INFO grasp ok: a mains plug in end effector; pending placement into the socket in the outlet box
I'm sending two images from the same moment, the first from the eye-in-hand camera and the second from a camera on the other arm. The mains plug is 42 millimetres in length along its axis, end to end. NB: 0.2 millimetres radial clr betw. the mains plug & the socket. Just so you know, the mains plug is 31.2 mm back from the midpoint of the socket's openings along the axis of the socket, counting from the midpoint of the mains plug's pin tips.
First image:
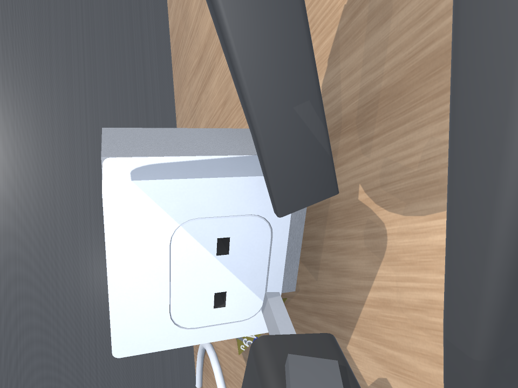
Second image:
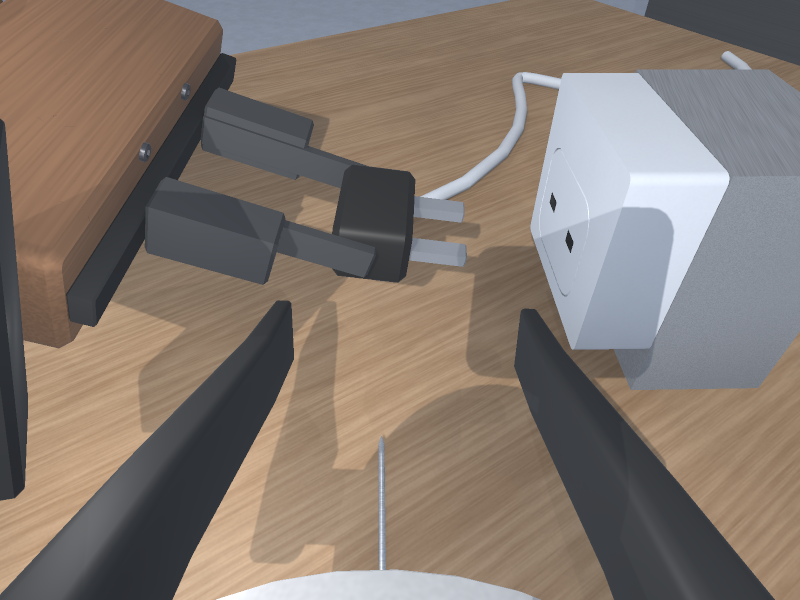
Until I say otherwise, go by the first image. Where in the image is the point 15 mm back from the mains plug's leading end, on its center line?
[276, 373]
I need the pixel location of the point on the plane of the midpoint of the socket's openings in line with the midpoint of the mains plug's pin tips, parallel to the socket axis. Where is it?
[233, 271]
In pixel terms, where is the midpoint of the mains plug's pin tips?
[262, 330]
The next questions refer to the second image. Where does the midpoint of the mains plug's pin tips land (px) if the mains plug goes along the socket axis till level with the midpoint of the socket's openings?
[558, 232]
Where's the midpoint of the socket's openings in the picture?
[560, 221]
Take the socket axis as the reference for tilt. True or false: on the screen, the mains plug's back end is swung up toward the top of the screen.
True
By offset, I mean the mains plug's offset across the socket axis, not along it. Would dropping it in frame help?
No
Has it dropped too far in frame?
Yes
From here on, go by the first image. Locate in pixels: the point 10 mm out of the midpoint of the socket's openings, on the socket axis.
[229, 290]
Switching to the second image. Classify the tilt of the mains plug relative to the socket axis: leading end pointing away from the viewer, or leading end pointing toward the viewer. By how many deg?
0°
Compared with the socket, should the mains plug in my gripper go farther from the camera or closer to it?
It should go closer to the camera.
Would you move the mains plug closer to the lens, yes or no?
Yes
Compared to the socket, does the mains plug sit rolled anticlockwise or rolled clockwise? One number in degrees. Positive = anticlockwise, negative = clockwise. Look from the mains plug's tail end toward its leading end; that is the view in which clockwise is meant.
-4
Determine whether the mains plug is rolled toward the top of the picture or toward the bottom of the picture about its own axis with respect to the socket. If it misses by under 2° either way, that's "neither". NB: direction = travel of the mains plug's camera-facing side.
down
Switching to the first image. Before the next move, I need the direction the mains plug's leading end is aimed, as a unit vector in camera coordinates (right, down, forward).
[-0.22, -0.44, 0.87]
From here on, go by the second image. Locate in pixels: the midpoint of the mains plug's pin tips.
[464, 233]
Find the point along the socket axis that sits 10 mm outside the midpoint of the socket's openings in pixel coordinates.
[530, 221]
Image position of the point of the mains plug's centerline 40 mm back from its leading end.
[343, 218]
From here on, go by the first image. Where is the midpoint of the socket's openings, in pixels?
[221, 274]
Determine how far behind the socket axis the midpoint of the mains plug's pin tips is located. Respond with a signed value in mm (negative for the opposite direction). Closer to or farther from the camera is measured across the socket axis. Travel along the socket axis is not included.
1
